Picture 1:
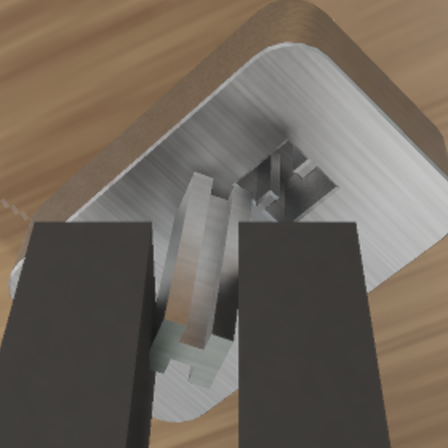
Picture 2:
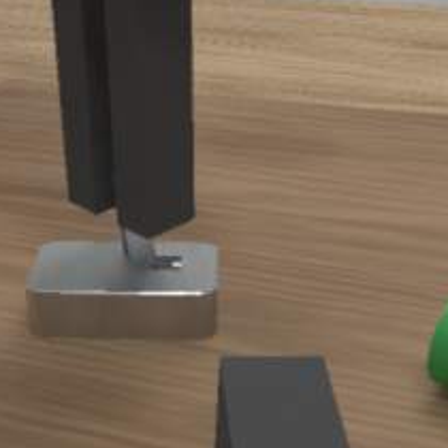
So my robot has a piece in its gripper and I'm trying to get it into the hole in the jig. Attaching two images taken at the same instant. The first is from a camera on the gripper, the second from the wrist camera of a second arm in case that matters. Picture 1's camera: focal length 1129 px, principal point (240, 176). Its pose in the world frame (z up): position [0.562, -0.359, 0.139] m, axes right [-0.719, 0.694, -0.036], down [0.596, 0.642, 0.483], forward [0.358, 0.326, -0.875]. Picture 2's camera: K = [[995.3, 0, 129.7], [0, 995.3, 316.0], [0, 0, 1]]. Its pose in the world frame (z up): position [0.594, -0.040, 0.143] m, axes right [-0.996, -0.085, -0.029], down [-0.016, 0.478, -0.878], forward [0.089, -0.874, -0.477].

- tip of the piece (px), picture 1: (213, 204)
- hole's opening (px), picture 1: (286, 186)
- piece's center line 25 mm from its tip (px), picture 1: (189, 343)
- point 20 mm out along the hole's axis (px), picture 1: (286, 275)
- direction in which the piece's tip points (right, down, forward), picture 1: [0.09, -0.58, 0.81]
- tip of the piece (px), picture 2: (139, 254)
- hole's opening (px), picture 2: (166, 263)
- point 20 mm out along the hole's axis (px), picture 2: (165, 200)
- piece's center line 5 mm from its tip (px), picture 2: (137, 239)
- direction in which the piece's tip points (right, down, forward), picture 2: [0.15, 0.85, 0.50]
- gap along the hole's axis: 1 mm
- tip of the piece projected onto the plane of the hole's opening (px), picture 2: (139, 256)
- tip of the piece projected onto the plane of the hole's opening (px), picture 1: (213, 202)
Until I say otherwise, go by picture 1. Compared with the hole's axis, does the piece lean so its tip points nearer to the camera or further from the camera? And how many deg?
nearer, 6.8°
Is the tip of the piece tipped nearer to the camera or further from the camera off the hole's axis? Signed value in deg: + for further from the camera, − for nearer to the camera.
-6.8
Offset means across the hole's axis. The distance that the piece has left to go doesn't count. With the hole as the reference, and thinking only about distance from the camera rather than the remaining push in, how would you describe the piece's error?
Further from the camera than the target
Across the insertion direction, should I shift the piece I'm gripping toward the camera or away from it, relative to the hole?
I should shift it toward the camera.
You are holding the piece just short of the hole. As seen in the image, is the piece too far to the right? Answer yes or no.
No
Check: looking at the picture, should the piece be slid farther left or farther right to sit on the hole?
Farther right
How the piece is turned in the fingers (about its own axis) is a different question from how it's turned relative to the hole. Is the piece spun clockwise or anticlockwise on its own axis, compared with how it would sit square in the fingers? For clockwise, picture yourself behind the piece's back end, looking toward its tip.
clockwise
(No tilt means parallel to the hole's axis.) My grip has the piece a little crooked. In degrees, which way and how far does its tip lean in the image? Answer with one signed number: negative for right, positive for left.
-2.6°
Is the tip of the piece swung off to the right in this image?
Yes.
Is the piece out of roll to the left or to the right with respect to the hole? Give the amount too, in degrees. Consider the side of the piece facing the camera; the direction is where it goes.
left, 25.2°
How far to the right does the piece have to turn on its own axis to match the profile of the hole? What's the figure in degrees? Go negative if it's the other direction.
+25.2
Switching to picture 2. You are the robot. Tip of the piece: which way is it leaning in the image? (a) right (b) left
a
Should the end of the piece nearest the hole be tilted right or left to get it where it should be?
left
